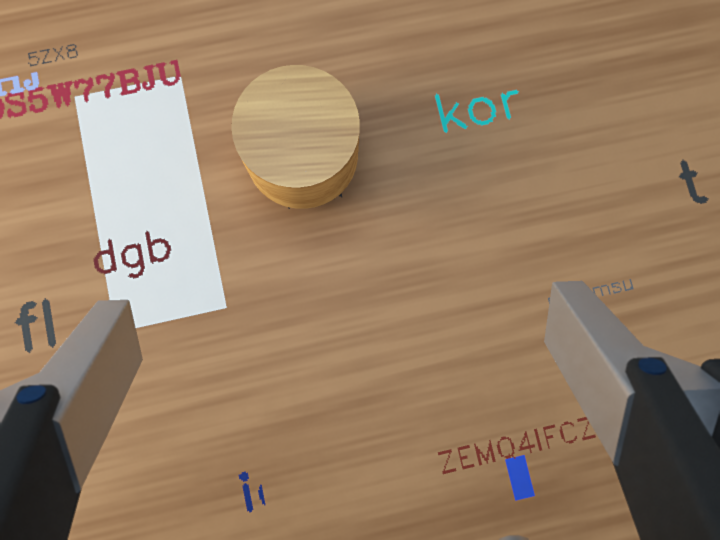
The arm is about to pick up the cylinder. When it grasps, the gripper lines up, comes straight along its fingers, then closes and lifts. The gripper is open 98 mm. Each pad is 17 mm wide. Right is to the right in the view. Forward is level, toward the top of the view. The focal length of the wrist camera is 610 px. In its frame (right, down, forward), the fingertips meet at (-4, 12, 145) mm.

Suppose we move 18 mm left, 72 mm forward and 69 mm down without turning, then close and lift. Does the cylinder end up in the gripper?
Yes.

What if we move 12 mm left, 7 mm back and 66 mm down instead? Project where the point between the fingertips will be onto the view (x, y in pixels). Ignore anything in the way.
(309, 352)

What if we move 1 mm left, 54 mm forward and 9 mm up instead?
(341, 88)

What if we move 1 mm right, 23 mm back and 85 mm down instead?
(347, 397)

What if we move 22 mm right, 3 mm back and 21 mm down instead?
(426, 336)

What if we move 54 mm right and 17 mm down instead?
(545, 325)

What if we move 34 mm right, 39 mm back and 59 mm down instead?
(446, 450)

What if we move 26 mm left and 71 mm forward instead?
(242, 41)
